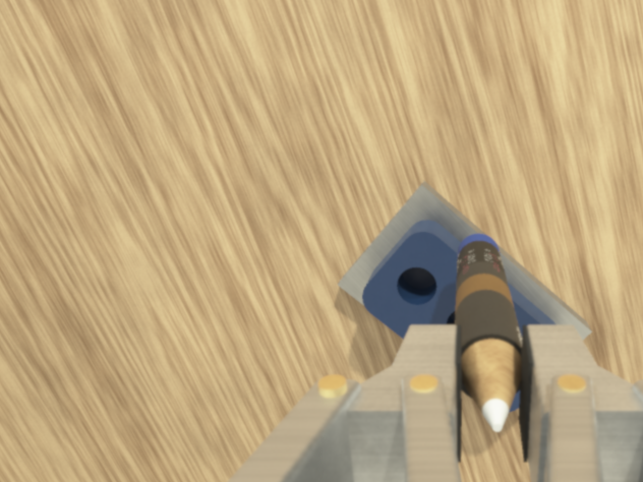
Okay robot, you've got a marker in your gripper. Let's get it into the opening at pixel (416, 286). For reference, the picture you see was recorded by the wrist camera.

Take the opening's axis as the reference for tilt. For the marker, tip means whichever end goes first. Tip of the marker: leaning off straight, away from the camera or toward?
Away

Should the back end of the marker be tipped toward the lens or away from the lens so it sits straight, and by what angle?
Away from the lens, 2.1°

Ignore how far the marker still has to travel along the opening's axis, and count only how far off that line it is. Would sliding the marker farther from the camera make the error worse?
No

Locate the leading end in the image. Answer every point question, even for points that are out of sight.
(478, 253)

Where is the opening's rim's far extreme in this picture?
(414, 304)

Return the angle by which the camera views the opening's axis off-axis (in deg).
19.3 deg

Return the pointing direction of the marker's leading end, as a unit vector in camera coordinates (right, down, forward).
[-0.01, -0.30, 0.95]

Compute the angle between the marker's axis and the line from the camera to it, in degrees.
13.6 deg

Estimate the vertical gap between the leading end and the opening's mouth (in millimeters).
19.4 mm

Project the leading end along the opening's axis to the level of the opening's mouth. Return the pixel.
(477, 241)

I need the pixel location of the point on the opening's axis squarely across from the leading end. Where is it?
(412, 302)
